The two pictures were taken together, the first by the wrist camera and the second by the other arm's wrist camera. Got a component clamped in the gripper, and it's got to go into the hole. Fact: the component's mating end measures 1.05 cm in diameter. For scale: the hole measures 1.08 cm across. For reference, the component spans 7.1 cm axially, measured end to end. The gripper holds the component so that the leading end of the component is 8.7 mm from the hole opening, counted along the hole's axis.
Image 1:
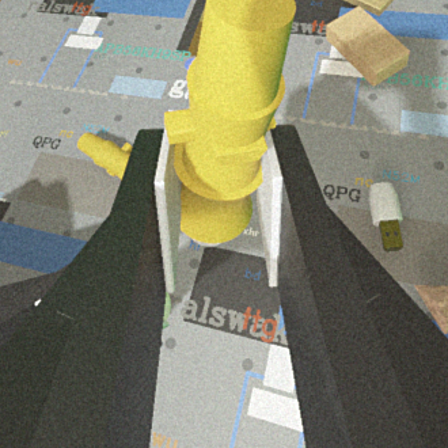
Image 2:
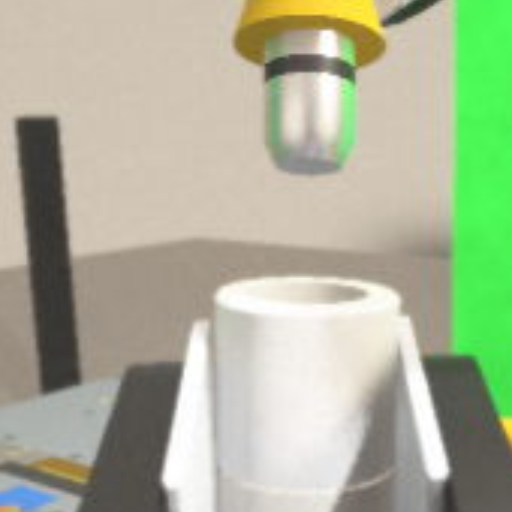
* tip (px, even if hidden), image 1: (208, 230)
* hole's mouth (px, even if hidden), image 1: (105, 293)
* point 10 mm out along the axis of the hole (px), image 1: (88, 287)
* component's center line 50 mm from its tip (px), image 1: (231, 106)
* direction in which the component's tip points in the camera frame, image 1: [-0.15, 0.58, 0.80]
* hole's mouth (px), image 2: (307, 292)
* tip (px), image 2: (308, 167)
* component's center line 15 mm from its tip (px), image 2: (309, 39)
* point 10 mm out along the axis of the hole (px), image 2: (309, 174)
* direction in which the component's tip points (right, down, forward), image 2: [0.00, 1.00, -0.07]
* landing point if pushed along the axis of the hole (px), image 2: (307, 243)
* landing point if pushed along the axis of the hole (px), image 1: (215, 239)
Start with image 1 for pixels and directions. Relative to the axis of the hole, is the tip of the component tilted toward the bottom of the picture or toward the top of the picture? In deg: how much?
down, 8°
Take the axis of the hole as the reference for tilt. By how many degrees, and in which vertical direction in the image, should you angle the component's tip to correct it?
8° up
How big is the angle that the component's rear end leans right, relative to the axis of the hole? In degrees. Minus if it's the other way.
+16
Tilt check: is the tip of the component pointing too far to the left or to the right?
left
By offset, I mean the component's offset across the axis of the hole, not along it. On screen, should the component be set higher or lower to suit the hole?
lower
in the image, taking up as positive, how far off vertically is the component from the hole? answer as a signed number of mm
+13.0 mm
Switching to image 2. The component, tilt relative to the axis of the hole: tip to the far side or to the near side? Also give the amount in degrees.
near side, 18°
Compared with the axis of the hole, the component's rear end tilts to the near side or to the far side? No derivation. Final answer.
far side
